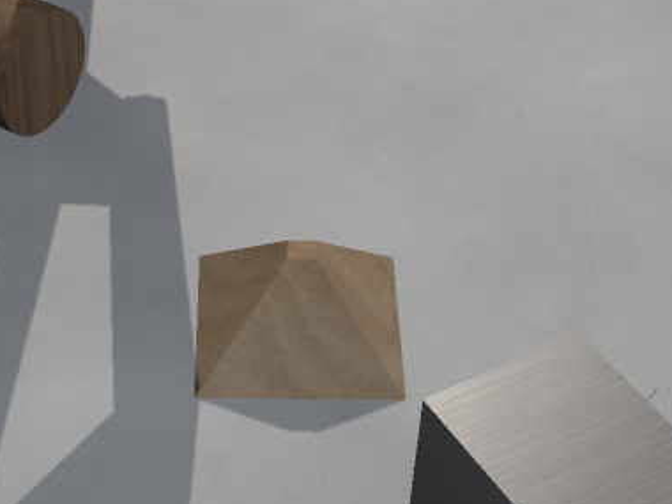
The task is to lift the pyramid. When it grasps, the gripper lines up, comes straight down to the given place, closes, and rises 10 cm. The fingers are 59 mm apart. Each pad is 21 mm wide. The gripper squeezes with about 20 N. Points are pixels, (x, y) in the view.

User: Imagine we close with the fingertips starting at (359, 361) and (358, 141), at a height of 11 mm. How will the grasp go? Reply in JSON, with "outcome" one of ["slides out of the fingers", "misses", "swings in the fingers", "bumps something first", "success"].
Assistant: {"outcome": "slides out of the fingers"}
